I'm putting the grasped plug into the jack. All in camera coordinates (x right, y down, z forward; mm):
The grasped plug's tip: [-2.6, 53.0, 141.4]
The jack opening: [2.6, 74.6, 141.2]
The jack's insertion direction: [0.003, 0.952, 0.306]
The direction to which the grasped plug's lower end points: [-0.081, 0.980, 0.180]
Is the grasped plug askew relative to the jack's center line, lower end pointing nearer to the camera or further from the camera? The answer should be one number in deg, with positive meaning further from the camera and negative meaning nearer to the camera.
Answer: -7
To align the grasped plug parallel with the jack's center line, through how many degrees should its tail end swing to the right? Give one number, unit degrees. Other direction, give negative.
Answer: -5
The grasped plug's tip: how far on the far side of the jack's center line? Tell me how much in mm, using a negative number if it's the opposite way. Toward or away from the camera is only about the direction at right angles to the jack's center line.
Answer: +7
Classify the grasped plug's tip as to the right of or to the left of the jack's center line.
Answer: Left
